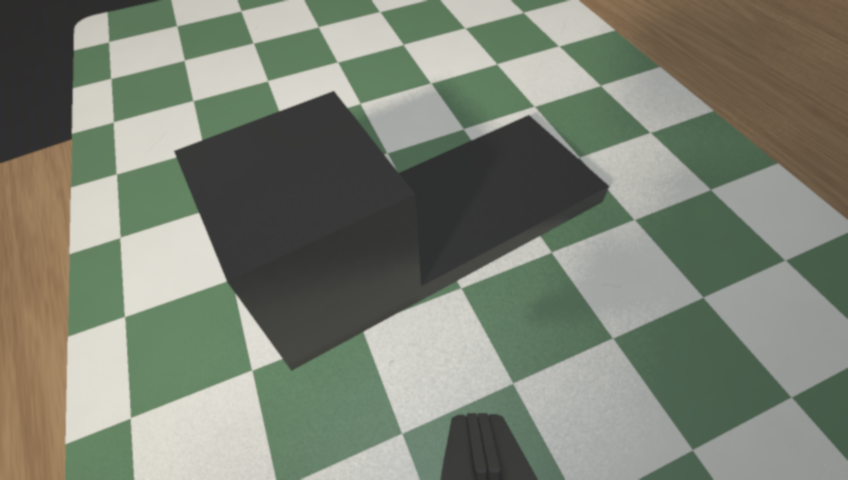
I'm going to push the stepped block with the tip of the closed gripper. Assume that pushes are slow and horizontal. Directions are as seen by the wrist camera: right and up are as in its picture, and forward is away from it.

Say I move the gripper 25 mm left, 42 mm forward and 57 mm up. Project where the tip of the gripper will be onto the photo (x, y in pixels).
(388, 205)

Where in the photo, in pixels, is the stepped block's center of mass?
(357, 224)

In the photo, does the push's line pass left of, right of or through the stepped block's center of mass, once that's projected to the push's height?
Right of it

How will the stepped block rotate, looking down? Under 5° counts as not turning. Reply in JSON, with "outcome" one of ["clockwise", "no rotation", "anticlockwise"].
{"outcome": "anticlockwise"}

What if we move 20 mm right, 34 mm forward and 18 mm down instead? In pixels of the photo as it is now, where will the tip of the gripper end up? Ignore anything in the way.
(526, 436)

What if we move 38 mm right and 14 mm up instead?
(630, 366)
